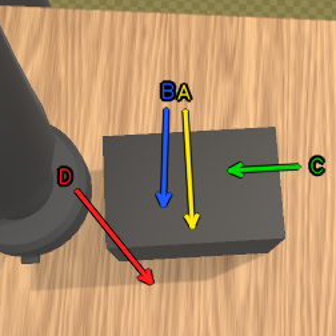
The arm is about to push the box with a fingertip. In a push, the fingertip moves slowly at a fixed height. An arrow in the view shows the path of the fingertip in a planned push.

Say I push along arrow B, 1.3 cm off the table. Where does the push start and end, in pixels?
From (166, 109) to (163, 205)

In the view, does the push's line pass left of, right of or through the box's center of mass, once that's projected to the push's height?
Left of it

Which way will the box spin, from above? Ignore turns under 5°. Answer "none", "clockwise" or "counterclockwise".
counterclockwise
